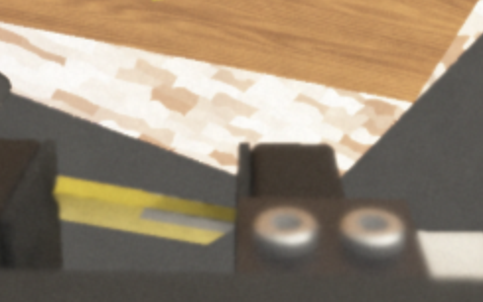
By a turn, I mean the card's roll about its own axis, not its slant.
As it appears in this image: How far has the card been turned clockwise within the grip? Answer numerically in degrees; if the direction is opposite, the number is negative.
+8

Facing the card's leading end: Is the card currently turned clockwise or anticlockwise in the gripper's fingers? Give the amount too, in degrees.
Anticlockwise, 8 degrees

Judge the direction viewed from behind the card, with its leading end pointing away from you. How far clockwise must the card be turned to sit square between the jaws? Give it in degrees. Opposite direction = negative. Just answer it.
-8

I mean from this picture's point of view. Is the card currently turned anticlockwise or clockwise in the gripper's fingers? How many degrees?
Clockwise, 8 degrees

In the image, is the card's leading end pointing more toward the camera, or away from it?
Away
